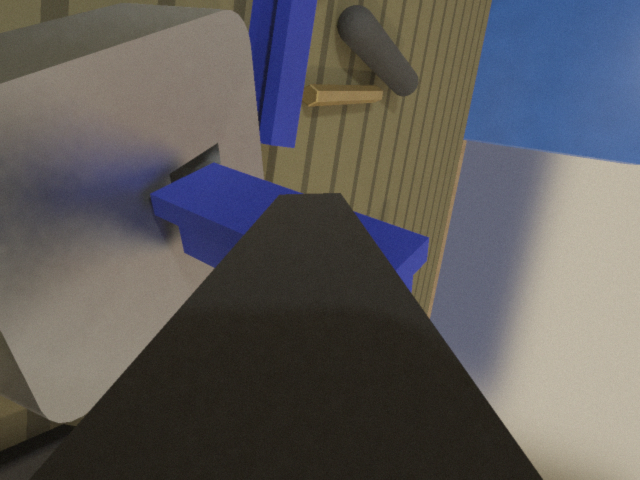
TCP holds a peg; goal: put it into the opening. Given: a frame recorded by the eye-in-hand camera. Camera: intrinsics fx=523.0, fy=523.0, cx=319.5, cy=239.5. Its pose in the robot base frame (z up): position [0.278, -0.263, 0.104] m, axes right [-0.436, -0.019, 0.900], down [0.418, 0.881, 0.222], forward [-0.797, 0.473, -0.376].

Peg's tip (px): [190, 212]
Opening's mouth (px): [201, 192]
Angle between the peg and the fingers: 53 degrees
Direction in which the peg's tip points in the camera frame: [-0.80, -0.32, 0.51]
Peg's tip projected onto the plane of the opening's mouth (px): [179, 209]

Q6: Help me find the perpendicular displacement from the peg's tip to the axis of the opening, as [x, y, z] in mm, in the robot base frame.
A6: [-8.1, -1.2, 0.0]

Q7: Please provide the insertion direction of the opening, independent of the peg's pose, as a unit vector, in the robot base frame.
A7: [0.00, 0.00, -1.00]

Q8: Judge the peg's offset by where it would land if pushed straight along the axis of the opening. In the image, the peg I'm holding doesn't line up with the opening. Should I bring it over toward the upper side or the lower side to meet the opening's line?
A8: upper

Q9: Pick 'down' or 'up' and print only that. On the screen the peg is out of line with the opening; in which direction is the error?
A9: down

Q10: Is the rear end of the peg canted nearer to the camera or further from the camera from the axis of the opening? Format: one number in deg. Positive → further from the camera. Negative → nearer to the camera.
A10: -9

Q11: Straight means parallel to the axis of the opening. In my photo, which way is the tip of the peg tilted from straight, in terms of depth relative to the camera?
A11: Away from the camera

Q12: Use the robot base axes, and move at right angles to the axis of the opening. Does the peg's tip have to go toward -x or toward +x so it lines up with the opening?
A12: -x

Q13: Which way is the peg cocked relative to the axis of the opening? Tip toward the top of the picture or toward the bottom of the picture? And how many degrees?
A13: Up, 7 degrees

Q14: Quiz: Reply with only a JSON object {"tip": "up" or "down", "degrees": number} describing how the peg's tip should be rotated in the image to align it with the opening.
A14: {"tip": "down", "degrees": 7}

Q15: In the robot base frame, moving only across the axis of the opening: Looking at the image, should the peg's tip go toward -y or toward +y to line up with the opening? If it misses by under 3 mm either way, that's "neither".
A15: neither

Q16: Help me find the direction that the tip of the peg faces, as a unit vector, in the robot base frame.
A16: [-0.19, -0.02, -0.98]

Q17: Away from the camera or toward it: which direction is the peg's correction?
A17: Away from the camera.

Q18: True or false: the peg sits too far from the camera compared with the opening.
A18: False
